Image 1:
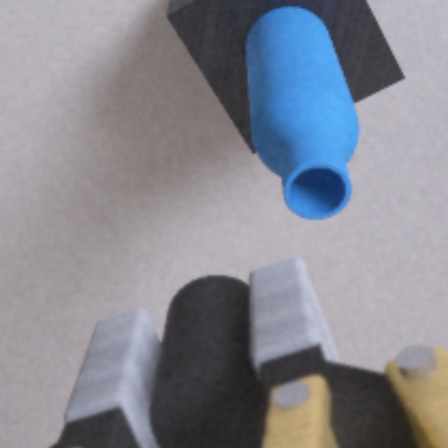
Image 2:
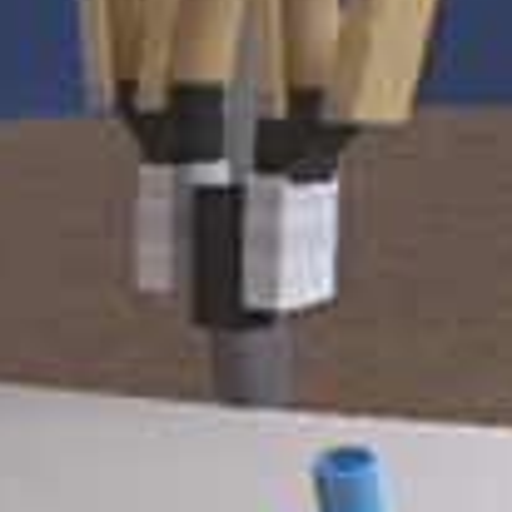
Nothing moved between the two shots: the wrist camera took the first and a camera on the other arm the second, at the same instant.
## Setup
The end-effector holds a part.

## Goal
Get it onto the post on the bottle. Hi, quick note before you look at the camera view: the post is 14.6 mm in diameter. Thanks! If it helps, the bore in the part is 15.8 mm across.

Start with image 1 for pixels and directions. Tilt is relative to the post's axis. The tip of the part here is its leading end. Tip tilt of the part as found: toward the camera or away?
As found, the tip is tilted 11° away from the camera.

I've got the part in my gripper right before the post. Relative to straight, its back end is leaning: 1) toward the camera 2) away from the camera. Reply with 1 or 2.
1

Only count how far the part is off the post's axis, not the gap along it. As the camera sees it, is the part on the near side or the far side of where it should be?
the far side

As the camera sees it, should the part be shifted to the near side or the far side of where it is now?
the near side
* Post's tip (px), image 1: (317,191)
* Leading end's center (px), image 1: (217,321)
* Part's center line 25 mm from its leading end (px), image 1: (213,402)
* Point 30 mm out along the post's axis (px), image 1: (335,278)
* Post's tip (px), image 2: (343,459)
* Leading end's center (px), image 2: (233,322)
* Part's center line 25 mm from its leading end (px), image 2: (236,207)
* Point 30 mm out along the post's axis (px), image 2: (327,331)
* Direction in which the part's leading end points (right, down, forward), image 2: [-0.06, 0.98, 0.16]
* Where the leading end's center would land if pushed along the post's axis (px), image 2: (252,447)
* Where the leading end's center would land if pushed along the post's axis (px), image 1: (218,229)
